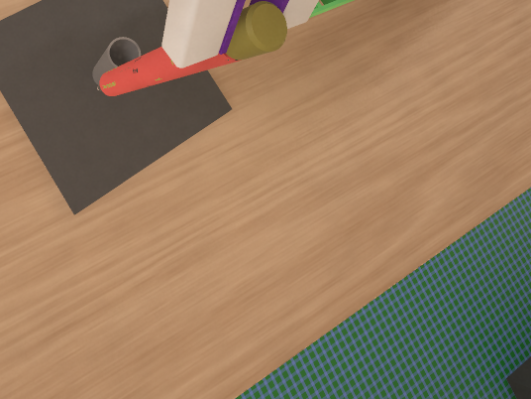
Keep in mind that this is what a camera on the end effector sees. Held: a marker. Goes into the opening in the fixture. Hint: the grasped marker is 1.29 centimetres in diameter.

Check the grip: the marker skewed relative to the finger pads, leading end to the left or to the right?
Left
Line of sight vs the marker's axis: 20.3 deg
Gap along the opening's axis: 6.3 mm
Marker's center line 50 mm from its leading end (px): (135, 74)
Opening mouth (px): (124, 53)
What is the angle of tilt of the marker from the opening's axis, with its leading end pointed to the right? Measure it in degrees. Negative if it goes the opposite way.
-8.2
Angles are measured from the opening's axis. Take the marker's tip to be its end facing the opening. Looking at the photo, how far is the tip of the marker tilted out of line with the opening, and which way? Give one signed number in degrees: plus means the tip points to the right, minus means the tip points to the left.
-8.2°
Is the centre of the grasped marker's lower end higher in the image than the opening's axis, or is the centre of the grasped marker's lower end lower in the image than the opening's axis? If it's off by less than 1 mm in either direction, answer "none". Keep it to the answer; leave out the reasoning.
Lower
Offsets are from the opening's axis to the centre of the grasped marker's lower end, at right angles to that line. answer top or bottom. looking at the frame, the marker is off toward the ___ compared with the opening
bottom
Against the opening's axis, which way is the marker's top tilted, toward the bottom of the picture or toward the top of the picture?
Down
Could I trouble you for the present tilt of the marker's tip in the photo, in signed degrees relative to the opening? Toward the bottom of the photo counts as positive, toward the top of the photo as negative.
-5.2°
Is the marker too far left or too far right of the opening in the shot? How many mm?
Left, 16.8 mm
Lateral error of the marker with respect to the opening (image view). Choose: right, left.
Left
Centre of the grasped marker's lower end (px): (98, 88)
